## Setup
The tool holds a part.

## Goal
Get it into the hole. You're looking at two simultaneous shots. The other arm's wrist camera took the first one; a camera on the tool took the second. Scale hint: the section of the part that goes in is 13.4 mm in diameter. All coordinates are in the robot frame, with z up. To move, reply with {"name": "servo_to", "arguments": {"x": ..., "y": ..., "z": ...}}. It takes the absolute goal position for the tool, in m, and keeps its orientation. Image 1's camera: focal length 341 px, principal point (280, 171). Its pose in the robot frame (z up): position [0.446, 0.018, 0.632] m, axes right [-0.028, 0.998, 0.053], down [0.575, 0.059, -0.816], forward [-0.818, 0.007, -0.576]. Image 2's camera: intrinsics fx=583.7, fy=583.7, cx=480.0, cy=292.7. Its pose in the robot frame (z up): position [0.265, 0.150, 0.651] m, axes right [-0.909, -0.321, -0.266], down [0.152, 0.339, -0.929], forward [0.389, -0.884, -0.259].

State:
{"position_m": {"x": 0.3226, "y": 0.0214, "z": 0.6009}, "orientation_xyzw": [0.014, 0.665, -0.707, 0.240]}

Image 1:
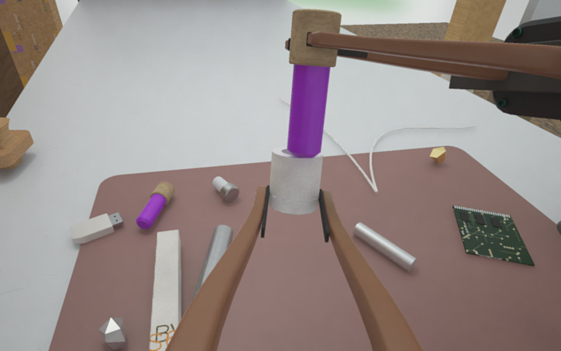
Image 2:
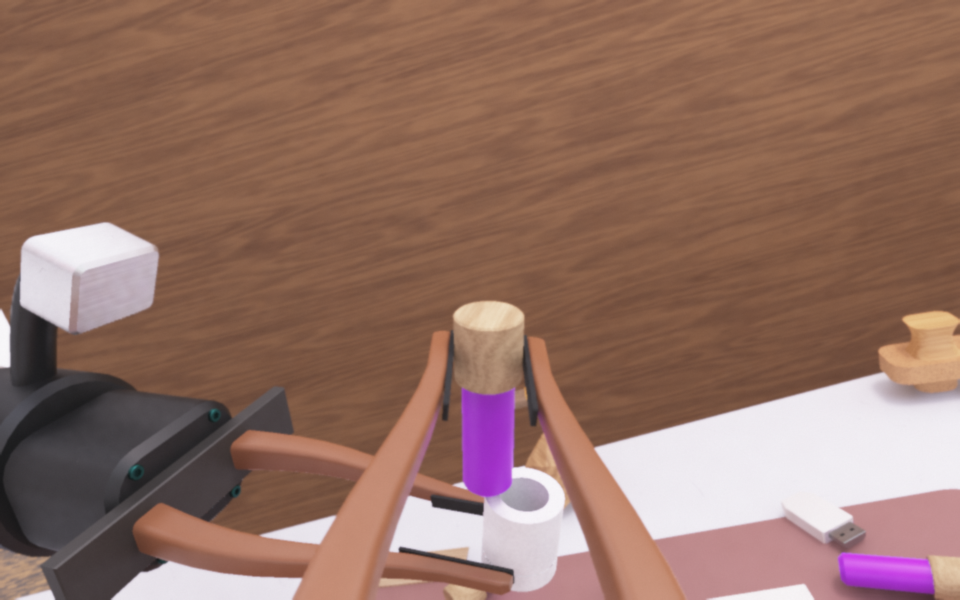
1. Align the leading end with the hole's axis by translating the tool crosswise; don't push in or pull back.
{"name": "servo_to", "arguments": {"x": 0.3132, "y": 0.0195, "z": 0.5977}}

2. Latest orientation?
[0.014, 0.665, -0.707, 0.240]
